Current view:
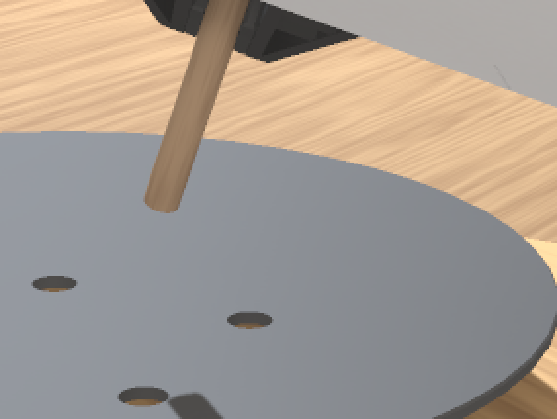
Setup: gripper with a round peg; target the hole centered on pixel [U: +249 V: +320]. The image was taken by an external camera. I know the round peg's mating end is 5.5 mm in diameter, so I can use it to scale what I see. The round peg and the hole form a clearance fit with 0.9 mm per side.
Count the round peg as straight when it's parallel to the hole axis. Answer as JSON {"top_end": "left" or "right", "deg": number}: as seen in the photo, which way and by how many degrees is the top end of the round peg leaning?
{"top_end": "right", "deg": 16.3}
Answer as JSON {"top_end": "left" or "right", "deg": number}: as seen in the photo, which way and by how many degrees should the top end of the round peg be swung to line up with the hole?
{"top_end": "left", "deg": 16.3}
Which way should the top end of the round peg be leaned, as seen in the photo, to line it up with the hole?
Left
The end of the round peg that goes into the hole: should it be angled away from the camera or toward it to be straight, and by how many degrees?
Toward the camera, 13.3°
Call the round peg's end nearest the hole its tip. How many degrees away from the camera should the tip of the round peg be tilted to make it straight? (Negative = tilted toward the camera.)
-13.3°
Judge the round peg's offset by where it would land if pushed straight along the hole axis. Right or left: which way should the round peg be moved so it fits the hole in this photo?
right
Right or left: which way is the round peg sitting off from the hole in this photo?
left
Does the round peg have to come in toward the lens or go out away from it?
out
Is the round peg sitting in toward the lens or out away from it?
in
